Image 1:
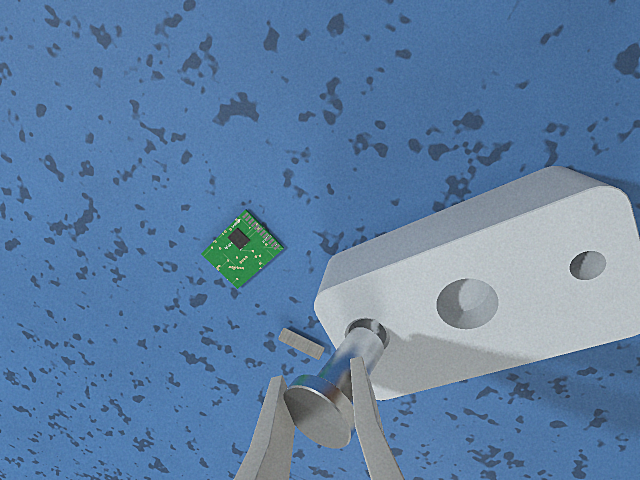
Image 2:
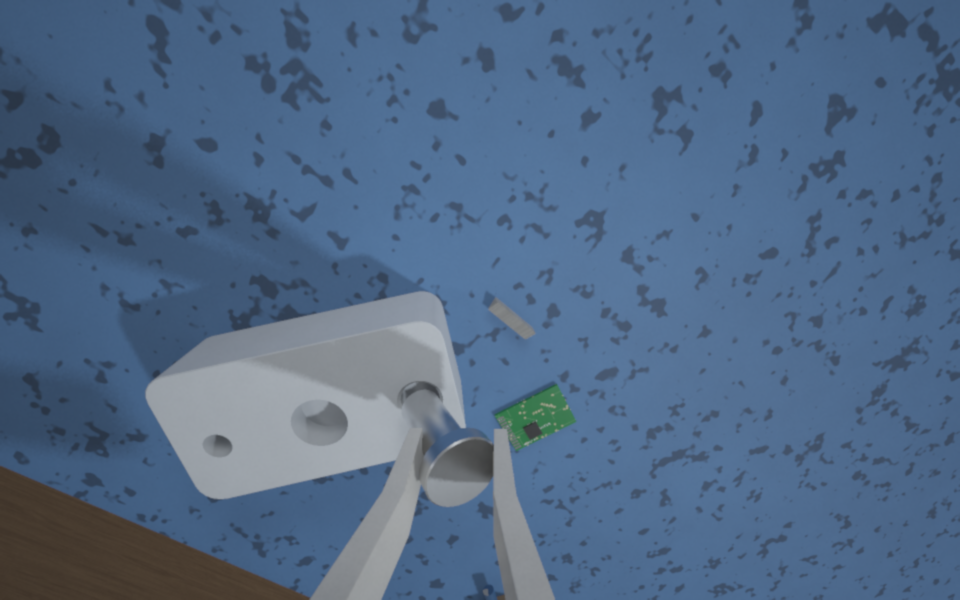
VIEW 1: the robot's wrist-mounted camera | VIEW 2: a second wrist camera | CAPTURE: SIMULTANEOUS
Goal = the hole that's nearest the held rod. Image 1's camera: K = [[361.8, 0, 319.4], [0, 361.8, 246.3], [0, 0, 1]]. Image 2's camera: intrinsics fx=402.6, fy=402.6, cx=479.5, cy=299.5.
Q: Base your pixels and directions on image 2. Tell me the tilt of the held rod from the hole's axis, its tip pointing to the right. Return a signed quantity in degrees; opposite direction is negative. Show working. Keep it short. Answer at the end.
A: Tip at (419, 406)
30 mm back along its center line: (450, 452)
If it were straight, that would be at (416, 458)
The difference has a component of 33.7 px to the right
At about 2.96 px/mm, that's 33.7 / 2.96 = 11.4 mm
Its rear end leans asin(11.4 / 30) = 22° that way, so its tip points to the left
Answer: -22

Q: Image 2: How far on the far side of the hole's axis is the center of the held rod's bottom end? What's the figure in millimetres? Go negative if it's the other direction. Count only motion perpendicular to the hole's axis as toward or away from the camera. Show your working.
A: Image 2: tip at (419, 406), hole at (420, 400)
Image 1: tip at (366, 342), hole at (367, 336)
Let g be the gap along the axis, d the offset away from image 2's camera, and s the offset to the right in image 2
s ≈ 0.0 mm
In image 2 it looks 2.2 mm out along the axis: 0.55 g + 0.83 d = 2.2
In image 1 it looks 2.3 mm out along the axis: 0.59 g - 0.79 d + 0.15 s = 2.3
Solving: g = 3.9 mm, d = 0.0 mm
Answer: 0.0
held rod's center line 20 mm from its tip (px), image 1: (344, 375)
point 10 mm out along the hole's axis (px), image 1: (365, 352)
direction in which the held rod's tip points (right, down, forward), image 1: [0.52, -0.42, 0.75]
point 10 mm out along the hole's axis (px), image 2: (419, 415)
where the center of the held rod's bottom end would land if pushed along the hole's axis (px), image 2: (420, 400)
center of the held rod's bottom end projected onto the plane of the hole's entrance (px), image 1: (367, 336)
